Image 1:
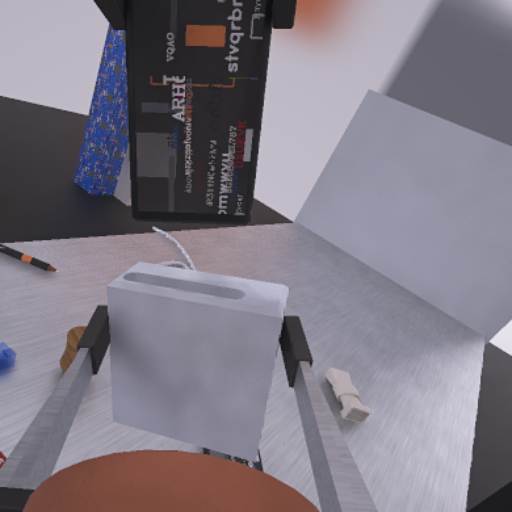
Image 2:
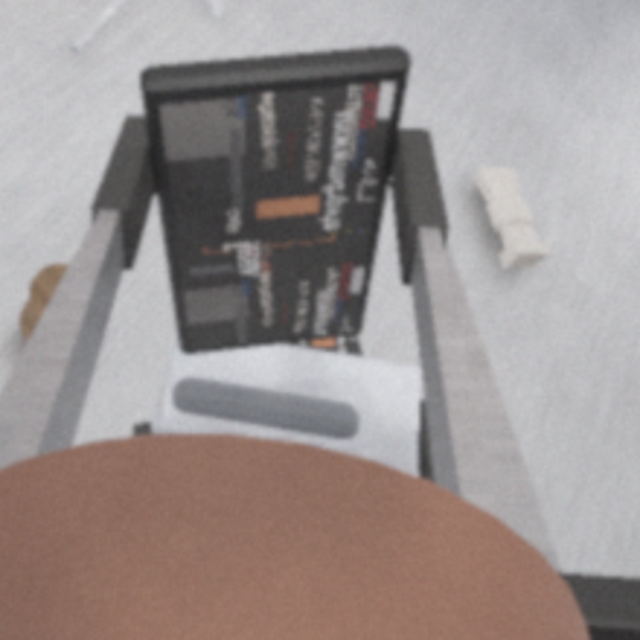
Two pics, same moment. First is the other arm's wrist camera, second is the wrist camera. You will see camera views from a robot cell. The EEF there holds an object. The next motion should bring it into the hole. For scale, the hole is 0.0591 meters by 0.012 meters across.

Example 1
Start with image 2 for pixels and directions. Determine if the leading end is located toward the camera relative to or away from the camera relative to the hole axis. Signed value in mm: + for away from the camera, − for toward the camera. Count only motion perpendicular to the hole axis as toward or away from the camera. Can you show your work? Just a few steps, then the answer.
Image 2: leading end at (271,336), hole at (265,407)
Image 1: leading end at (191,222), hole at (182,284)
Let g be the gap along the axis, d the offset away from image 2's camera, and s the offset to the right in image 2
s ≈ 0.7 mm
In image 2 it looks 19.8 mm out along the axis: 0.41 g + 0.91 d = 19.8
In image 1 it looks 28.8 mm out along the axis: 0.93 g + 0.37 d - 0.07 s = 28.8
Solving: g = 27.2 mm, d = 9.5 mm
So: 9.5
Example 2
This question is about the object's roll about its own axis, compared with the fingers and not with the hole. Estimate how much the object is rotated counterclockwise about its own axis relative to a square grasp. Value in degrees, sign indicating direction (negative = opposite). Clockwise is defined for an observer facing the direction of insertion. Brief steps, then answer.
Across its leading end, its midline runs from (185,346) to (356,327)
Square in the fingers, that would run from (185,331) to (357,342)
So it's rolled about 11° counterclockwise
So: 11
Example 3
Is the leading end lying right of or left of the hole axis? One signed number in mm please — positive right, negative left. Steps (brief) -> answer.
Leading end at (271,336), hole at (265,407)
Gap along the axis ≈ 27.4 mm
Pushed straight in, it lands at (269,379)
Its miss has a component of 2.3 px right
Scale that way ≈ 3.18 px/mm
Offset = 2.3 / 3.18 = 0.7 mm
So: 0.7
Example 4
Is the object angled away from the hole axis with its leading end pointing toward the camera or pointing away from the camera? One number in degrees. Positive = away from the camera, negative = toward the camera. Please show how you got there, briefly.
If it were straight, the object would be seen about 29° from end-on
It's seen about 28° from end-on
Its rear end leans 29 - 28 = 1° toward the camera, so its leading end points away from the camera
So: 1
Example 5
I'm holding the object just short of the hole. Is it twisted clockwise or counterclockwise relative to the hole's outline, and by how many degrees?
Counterclockwise, 16 degrees.
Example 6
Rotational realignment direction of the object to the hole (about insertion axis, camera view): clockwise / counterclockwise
clockwise
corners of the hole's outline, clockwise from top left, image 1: (119,279), (130,271), (246,290), (242,300)
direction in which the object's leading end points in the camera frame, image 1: [-0.03, 0.88, 0.47]
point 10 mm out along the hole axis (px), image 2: (265,393)
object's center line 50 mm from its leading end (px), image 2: (273,241)
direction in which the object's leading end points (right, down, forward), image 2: [0.00, 0.67, 0.74]
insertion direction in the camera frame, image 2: [-0.02, 0.68, 0.73]
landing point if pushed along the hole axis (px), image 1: (187,278)
